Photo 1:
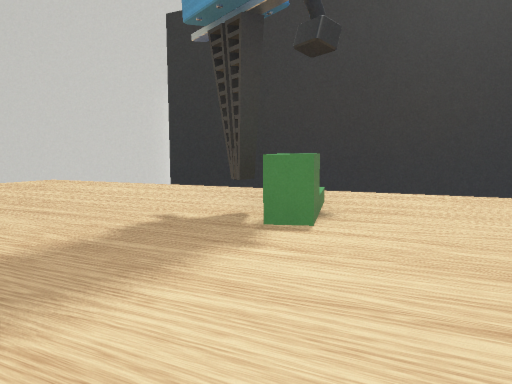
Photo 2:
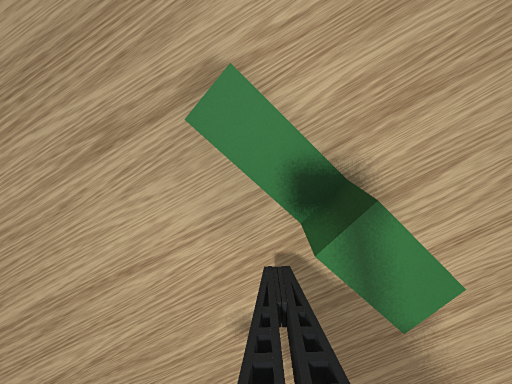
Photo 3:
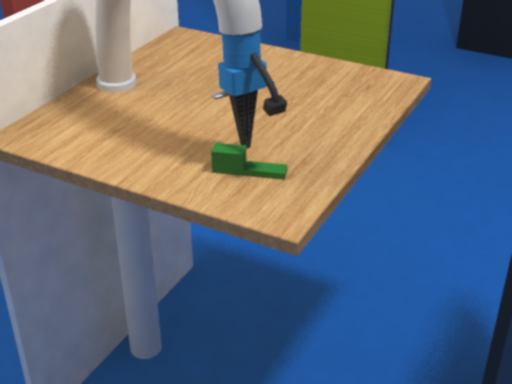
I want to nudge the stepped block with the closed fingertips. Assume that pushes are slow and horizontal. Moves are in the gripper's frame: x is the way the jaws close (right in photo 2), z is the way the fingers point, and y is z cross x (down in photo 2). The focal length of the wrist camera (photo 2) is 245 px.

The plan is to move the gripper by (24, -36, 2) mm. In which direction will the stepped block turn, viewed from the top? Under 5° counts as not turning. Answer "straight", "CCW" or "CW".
CW

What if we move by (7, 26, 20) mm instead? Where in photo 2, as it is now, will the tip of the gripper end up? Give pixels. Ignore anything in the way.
(285, 290)

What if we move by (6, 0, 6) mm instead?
(286, 269)

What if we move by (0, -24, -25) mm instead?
(282, 270)

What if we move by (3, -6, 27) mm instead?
(278, 240)

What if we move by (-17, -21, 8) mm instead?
(242, 235)
